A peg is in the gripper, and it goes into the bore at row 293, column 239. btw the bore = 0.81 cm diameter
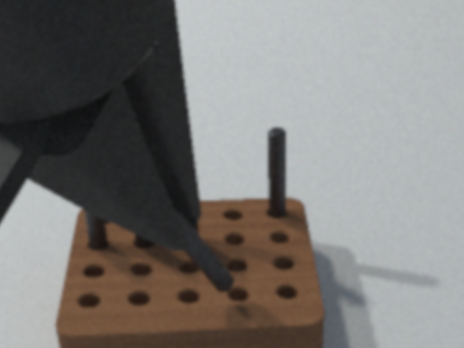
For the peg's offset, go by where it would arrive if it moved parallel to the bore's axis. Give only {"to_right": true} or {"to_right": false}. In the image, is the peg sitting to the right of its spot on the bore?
{"to_right": false}

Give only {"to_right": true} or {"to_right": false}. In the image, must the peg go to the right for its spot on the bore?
{"to_right": true}

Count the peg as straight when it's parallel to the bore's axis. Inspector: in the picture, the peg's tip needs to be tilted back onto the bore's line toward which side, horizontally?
Left

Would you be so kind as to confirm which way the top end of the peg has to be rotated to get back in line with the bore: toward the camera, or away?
Away

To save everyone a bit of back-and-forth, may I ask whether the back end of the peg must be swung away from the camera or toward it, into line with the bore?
Away

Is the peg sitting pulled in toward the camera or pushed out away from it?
Pulled in toward the camera, 4.7 mm.

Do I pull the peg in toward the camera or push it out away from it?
Push it out away from the camera, 4.7 mm.

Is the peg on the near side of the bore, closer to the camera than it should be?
Yes
